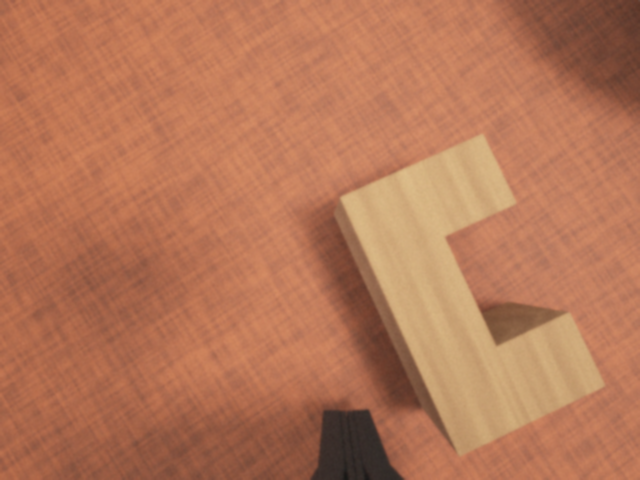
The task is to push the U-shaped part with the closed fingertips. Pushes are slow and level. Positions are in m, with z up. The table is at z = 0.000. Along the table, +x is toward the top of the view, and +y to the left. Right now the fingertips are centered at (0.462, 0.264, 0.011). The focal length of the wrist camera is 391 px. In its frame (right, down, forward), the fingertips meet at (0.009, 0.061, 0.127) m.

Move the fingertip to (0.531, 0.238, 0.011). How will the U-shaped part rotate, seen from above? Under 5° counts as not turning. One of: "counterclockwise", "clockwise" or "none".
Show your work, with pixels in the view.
The push goes from (346, 428) to (422, 218).
In the view, it goes mostly up.
The center of mass is at (441, 291). Projected to the push's height, it's at (434, 290).
The push's line passes left of the center of mass.
Pushing up, left of the center of mass, turns it clockwise.
Answer: clockwise

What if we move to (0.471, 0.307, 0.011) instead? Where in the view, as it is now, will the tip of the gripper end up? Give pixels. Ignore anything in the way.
(213, 399)
